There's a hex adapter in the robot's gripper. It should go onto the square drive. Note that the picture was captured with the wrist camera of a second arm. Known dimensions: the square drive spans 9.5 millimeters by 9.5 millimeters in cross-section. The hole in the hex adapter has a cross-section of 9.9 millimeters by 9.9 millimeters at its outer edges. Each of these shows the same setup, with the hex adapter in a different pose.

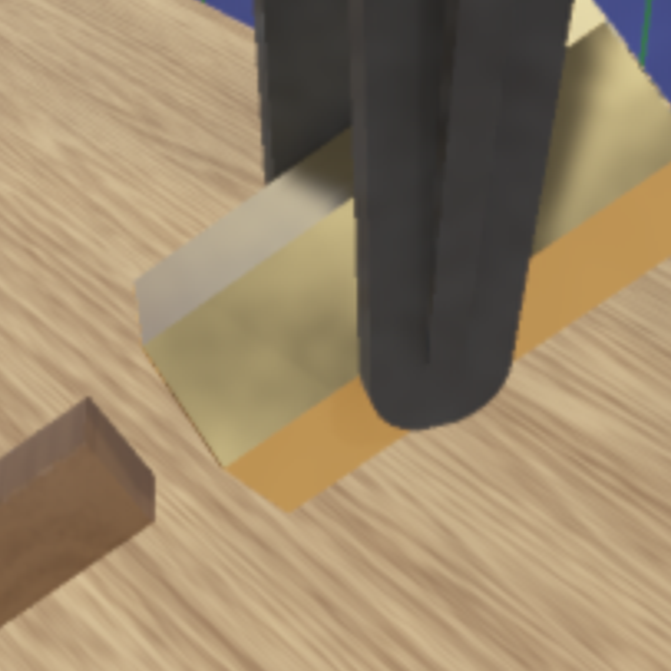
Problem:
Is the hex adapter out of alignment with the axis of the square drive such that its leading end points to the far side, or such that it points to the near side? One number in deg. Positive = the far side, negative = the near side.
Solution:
0

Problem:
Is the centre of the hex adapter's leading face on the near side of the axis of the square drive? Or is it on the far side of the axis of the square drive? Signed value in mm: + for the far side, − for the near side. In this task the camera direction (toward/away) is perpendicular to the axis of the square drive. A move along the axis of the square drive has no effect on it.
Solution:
1.4

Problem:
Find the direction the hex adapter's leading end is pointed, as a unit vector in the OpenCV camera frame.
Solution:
[-0.79, 0.58, 0.20]

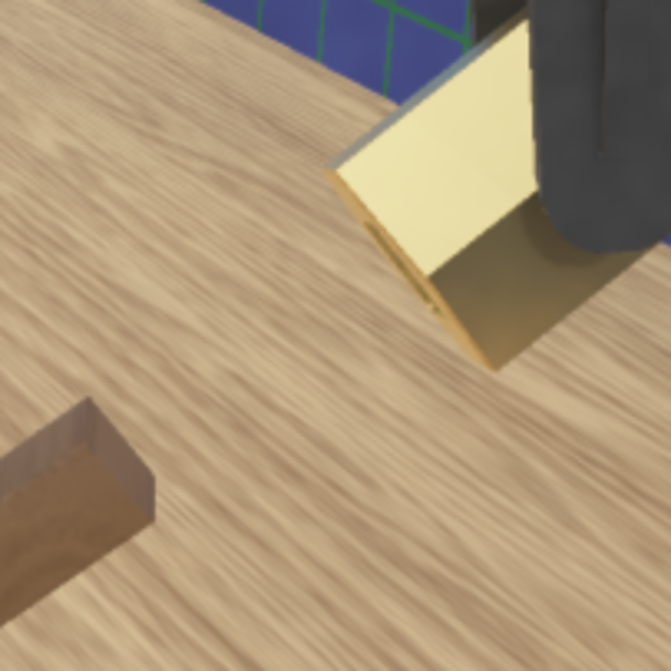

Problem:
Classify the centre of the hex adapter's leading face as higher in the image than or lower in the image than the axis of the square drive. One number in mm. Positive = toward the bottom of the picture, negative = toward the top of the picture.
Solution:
0.5

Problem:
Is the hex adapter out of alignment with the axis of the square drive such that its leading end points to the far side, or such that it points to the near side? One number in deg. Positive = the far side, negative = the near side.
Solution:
-12

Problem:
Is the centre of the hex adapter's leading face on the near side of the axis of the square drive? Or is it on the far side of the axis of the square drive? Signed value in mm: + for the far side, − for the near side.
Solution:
-1.9

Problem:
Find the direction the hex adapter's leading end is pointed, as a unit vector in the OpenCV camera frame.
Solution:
[-0.78, 0.62, 0.00]

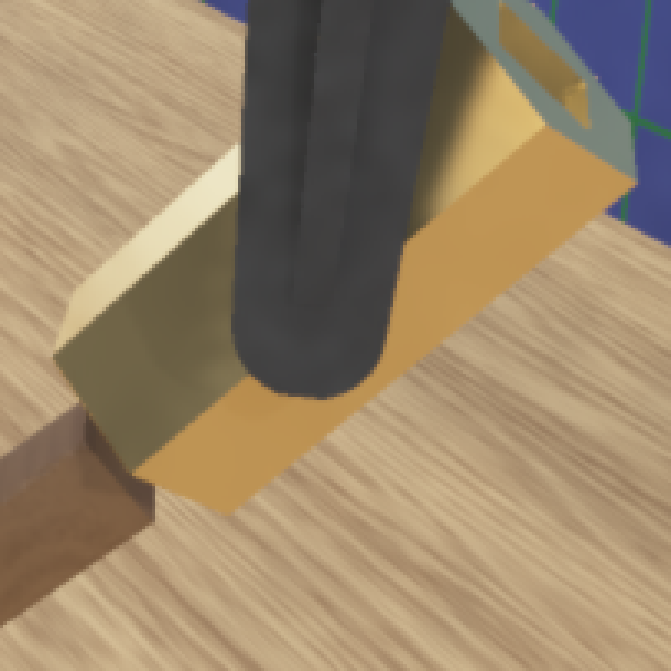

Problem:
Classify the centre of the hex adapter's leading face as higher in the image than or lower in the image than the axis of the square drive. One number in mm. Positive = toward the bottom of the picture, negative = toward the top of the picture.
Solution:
-2.5

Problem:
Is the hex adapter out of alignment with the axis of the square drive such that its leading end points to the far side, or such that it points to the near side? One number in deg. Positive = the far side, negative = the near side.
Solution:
12

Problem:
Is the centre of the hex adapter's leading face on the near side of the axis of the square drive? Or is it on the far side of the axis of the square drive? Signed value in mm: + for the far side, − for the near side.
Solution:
1.2

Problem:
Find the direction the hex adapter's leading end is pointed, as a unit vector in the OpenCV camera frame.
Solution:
[-0.67, 0.63, 0.39]

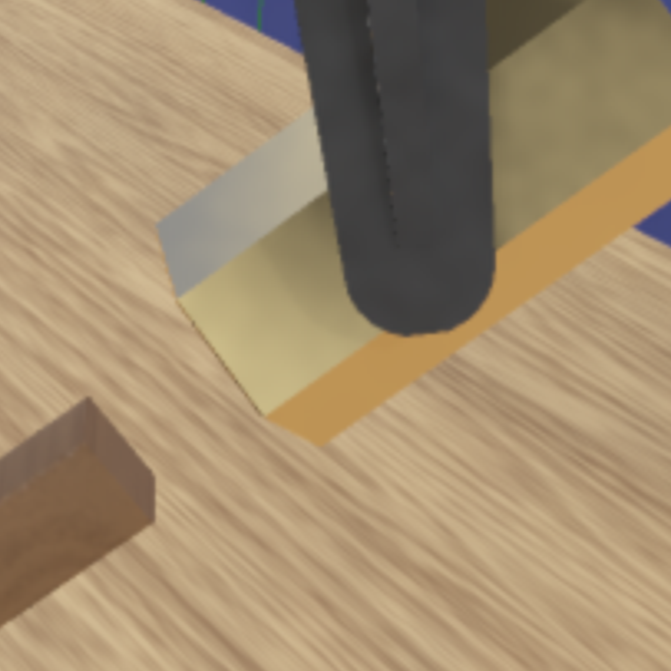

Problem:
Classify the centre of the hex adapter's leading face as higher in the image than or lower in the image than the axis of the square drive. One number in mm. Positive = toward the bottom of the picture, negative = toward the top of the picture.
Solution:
-2.8

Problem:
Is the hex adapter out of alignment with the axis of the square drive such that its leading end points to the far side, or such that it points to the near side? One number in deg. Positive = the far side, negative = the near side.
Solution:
0

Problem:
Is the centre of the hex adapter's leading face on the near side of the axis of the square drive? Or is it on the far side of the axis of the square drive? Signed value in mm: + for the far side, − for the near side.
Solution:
3.4

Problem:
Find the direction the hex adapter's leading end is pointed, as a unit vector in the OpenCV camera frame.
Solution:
[-0.78, 0.59, 0.21]
